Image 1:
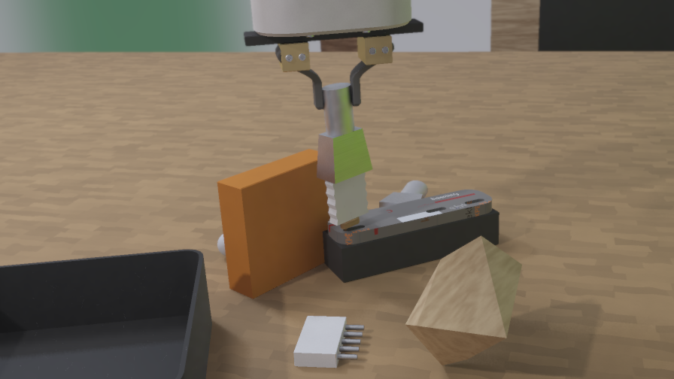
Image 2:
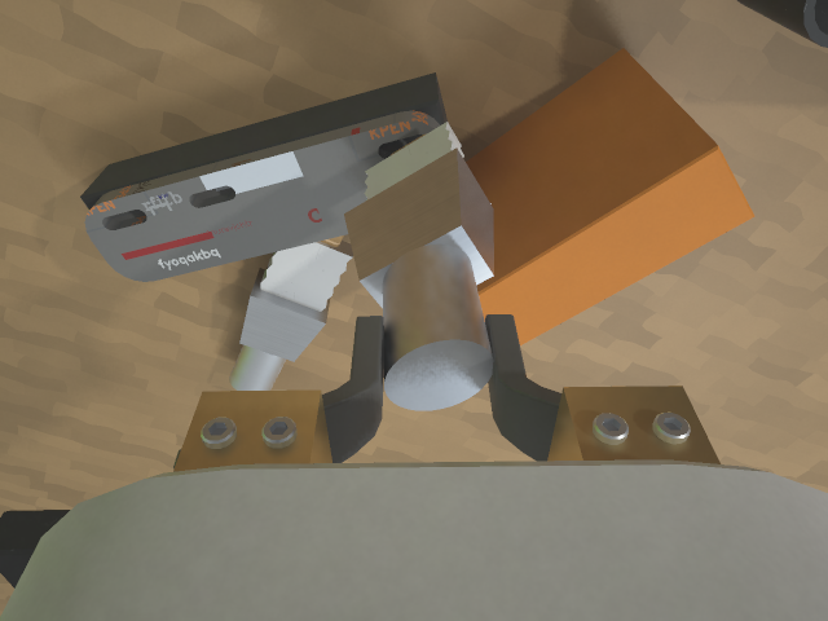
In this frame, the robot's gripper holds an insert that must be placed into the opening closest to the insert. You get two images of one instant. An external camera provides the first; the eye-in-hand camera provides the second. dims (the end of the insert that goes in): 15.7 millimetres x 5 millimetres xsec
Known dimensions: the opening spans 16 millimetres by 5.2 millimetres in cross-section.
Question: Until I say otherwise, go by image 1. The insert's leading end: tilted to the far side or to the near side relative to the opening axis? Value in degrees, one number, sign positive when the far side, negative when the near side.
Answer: 1.2
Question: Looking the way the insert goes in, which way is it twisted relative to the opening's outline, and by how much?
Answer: Counterclockwise, 16.0°
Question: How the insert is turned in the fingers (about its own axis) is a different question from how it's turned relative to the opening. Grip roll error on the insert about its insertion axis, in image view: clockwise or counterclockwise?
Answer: counterclockwise
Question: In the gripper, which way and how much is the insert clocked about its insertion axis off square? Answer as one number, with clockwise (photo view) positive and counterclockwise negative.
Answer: -30.7°
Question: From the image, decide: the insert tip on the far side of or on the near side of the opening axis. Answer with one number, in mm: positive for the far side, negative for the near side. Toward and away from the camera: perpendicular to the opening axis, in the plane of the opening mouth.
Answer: 0
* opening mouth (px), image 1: (354, 228)
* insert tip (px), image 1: (350, 225)
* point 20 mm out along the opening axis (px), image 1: (352, 201)
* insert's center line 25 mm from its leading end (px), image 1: (346, 191)
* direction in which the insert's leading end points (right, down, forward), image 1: [0.10, 0.93, 0.36]
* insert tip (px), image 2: (411, 150)
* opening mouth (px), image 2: (403, 146)
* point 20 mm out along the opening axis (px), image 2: (402, 176)
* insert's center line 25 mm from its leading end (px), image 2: (416, 187)
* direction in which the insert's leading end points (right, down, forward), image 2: [-0.05, -0.61, 0.79]
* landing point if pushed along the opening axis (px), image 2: (411, 146)
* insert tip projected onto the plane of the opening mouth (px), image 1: (350, 228)
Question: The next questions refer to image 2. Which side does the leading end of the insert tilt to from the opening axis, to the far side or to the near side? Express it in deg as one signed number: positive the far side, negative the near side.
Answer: 0.9
